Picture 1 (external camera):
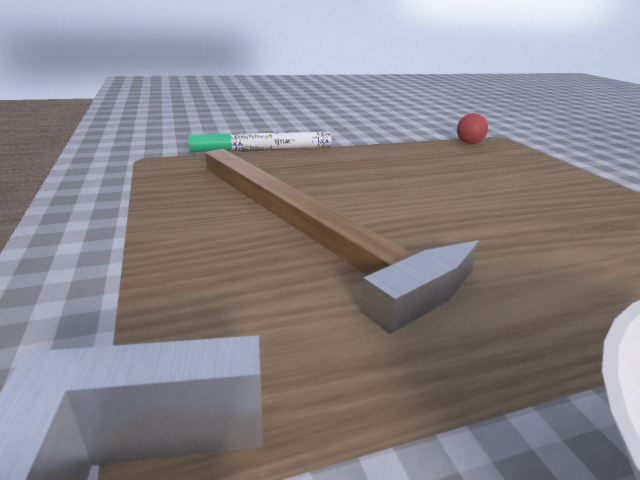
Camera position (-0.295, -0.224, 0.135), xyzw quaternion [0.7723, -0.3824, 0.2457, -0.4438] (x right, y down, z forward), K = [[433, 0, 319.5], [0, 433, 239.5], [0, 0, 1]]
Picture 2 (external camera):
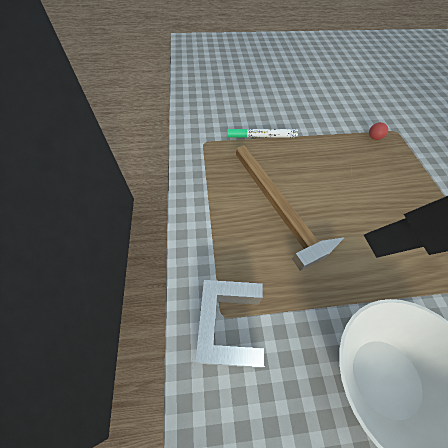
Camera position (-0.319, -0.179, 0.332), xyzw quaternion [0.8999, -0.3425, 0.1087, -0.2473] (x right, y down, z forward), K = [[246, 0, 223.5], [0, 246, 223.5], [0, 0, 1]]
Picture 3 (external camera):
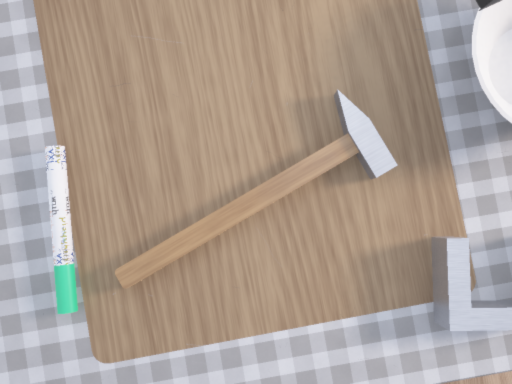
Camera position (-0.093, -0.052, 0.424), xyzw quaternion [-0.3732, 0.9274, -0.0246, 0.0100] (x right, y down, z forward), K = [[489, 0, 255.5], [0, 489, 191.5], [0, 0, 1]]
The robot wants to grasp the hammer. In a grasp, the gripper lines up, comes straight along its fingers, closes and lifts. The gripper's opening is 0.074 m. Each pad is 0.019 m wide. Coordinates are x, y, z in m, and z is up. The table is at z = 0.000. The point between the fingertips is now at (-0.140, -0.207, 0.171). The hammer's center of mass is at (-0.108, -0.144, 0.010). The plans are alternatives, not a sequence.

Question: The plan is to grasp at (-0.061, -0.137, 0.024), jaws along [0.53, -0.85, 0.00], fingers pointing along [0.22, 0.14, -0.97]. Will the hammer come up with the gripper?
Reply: No.

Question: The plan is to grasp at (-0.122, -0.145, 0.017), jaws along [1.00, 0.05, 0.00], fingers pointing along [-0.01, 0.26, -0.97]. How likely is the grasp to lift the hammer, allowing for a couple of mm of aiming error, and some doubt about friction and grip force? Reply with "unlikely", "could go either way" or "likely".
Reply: unlikely
